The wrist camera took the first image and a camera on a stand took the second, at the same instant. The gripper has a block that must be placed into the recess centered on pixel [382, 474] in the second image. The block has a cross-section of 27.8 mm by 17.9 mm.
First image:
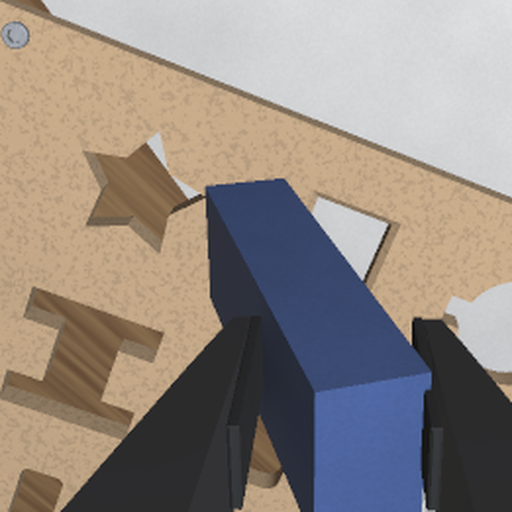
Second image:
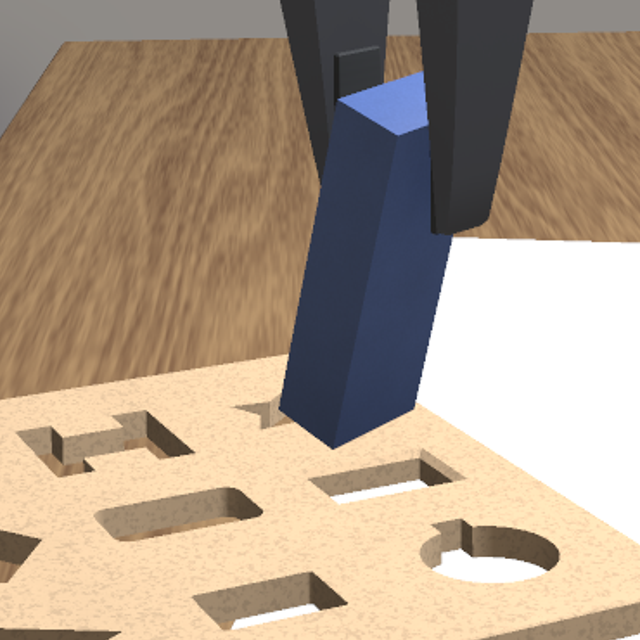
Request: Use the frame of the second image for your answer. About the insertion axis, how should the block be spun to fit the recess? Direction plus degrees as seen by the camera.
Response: CW 22°
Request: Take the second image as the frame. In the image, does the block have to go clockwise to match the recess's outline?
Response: Yes.
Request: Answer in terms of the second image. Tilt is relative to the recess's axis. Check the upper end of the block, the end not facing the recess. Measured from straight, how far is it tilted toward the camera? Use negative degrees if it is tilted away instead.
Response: 16°
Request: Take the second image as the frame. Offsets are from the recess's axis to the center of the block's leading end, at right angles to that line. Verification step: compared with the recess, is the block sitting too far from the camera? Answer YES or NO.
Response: YES
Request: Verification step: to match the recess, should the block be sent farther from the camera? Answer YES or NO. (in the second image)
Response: NO
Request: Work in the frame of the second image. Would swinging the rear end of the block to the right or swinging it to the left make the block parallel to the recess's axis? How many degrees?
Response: 11° left
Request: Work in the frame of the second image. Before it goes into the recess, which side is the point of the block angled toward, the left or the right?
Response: It's angled toward the left.
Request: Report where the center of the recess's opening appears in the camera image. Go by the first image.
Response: (332, 265)
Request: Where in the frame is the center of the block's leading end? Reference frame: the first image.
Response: (246, 239)
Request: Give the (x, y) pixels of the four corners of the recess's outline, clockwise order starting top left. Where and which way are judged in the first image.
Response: (318, 198), (392, 227), (346, 329), (275, 303)
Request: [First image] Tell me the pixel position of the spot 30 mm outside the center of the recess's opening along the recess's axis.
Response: (330, 319)
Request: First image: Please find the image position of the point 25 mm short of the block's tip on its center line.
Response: (274, 288)
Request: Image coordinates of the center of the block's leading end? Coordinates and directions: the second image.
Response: (346, 409)
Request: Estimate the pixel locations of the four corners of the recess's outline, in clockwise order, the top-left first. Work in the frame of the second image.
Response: (306, 472), (419, 451), (458, 477), (342, 500)
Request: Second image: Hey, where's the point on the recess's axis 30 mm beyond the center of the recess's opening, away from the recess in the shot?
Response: (380, 345)
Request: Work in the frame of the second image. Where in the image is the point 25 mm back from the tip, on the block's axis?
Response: (365, 320)
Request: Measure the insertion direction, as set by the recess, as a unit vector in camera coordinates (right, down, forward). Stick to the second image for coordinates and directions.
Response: [0.02, 0.99, 0.15]
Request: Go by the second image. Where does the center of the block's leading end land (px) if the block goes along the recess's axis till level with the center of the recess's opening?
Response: (347, 443)
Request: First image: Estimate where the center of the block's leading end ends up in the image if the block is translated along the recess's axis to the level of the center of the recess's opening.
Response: (250, 227)
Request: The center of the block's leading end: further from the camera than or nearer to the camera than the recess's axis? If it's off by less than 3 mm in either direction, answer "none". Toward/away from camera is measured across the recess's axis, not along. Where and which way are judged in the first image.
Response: nearer
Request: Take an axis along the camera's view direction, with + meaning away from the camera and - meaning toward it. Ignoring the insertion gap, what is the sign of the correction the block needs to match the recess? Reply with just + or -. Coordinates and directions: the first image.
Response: +
